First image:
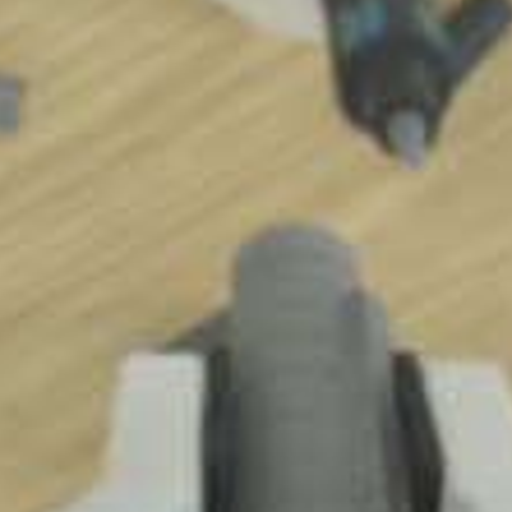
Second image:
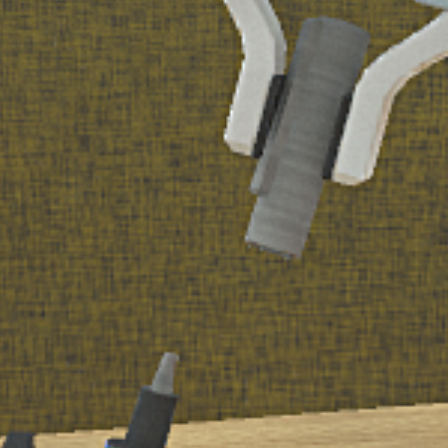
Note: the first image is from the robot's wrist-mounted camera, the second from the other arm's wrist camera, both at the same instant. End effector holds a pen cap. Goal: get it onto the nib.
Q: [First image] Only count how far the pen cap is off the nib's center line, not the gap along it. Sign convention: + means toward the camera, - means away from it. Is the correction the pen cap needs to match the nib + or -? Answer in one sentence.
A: The correction is -.
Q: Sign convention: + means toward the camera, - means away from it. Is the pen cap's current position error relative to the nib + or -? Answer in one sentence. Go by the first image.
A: The error is +.
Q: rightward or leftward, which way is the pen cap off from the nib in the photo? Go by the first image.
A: leftward
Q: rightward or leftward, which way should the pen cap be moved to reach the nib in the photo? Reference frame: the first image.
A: rightward
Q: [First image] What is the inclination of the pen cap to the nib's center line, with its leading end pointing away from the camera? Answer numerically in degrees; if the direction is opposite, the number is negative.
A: -7
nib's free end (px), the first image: (413, 160)
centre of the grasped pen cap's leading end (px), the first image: (295, 271)
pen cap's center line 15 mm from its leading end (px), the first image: (300, 391)
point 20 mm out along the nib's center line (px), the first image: (438, 258)
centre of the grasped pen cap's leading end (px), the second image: (271, 251)
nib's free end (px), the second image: (171, 353)
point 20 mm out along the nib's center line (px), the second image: (200, 254)
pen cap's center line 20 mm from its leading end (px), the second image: (303, 152)
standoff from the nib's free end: 24.6 mm
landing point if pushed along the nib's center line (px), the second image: (234, 374)
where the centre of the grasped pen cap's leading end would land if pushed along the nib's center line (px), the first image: (287, 147)
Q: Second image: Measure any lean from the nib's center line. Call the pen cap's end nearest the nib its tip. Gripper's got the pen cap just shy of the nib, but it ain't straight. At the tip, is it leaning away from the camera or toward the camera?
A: Toward
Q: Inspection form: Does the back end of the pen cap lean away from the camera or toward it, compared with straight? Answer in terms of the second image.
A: The back end leans 7° away from the camera.
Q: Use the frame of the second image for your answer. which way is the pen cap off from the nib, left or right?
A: right
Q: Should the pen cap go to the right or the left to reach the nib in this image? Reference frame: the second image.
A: The left
